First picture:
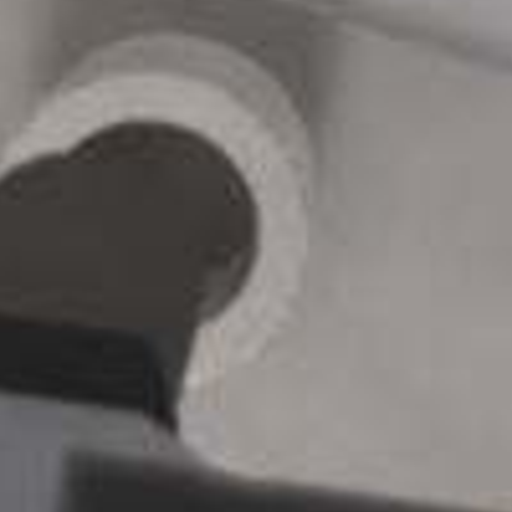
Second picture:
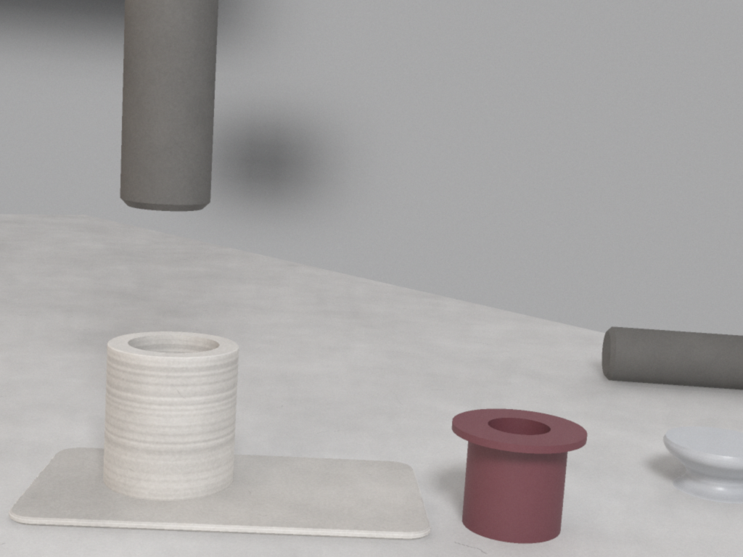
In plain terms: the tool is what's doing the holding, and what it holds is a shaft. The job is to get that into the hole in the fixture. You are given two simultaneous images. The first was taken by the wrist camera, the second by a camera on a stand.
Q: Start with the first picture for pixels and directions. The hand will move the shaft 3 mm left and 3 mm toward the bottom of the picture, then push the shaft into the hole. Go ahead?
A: Not yet. That move goes the wrong way. Swing the shaft's rear end 2 degrees toward the top of the picture, pivoting on its tip. Move the shaft 3 mm right and 3 mm toward the bottom of the picture. Then push it straight in.
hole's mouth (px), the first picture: (146, 231)
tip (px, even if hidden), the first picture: (83, 269)
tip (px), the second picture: (165, 206)
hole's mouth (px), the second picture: (174, 343)
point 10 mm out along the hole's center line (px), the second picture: (175, 308)
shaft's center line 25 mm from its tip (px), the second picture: (168, 115)
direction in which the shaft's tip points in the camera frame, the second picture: [-0.07, 0.98, 0.17]
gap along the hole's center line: 38 mm
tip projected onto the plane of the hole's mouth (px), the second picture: (160, 341)
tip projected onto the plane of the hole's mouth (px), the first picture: (117, 203)
